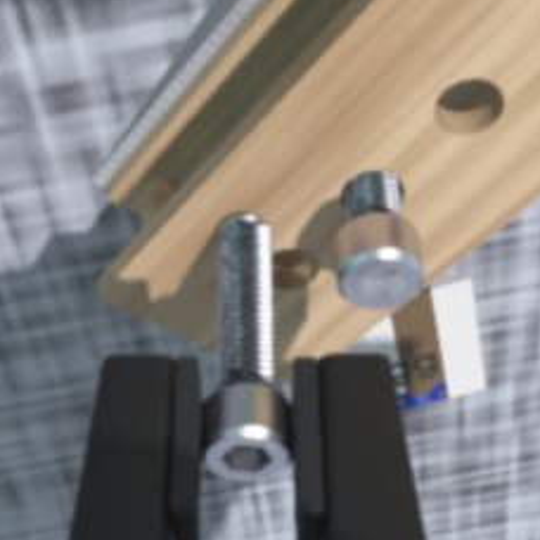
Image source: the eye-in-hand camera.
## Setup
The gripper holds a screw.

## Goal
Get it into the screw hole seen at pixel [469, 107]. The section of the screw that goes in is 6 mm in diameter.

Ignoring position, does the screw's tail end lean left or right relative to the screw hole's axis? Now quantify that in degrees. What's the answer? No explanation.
0 deg
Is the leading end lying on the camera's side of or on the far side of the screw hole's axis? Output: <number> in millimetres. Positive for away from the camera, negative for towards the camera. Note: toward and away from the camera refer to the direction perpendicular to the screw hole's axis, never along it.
13.3
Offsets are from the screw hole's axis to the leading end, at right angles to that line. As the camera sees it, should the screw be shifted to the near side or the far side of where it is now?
the near side
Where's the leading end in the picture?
(245, 232)
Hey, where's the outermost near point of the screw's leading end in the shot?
(242, 214)
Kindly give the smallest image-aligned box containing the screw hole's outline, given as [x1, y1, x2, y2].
[434, 78, 504, 135]
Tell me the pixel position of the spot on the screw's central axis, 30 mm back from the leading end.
(246, 451)
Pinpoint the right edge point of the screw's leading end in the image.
(271, 230)
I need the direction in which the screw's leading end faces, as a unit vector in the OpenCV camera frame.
[0.00, -0.83, 0.56]
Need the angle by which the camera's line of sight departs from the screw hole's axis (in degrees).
40 deg
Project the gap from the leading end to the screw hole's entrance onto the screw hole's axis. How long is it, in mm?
1.3 mm
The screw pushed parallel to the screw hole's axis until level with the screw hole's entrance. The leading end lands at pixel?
(245, 224)
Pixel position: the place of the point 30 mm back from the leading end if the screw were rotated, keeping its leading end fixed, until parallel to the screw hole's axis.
(246, 451)
